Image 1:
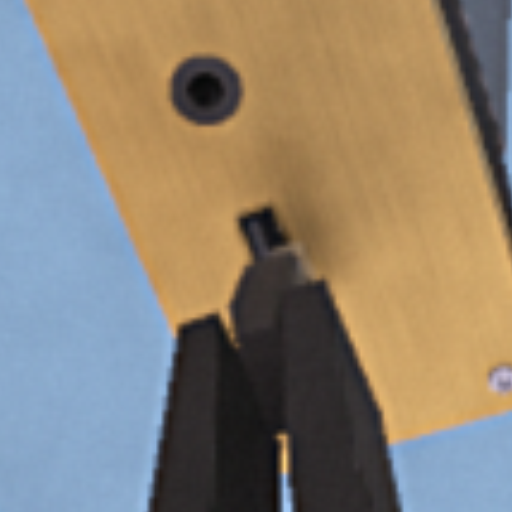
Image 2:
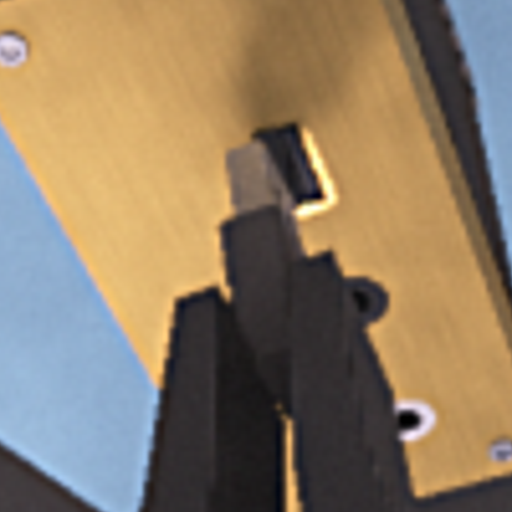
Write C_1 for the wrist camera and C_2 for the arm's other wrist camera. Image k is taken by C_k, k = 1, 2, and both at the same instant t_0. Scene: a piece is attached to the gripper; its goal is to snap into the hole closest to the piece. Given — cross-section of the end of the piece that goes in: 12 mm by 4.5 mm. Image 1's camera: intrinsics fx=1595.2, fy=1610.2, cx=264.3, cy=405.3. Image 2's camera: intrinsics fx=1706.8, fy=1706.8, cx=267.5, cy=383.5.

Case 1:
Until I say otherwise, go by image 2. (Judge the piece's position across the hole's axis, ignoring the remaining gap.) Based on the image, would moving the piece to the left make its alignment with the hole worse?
Yes

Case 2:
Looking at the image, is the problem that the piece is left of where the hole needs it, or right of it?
It's left of it.

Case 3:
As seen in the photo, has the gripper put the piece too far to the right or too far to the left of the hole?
It has put it too far to the left.

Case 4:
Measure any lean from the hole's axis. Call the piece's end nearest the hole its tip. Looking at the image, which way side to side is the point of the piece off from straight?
Left

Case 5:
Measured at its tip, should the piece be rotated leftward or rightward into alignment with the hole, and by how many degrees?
Rightward, 4.2°

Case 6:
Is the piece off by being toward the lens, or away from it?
Toward the lens, 2.7 mm.

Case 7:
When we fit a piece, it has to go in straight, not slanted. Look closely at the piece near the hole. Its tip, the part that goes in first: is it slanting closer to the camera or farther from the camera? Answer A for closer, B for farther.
A

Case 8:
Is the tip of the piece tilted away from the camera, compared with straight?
No

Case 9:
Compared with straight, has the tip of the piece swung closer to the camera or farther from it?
closer
